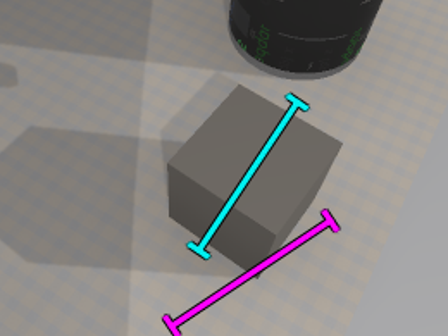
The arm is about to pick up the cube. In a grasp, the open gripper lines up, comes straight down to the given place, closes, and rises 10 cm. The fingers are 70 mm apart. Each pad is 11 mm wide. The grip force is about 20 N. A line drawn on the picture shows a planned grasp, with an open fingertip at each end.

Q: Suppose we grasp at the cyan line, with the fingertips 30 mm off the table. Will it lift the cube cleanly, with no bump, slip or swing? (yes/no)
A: yes
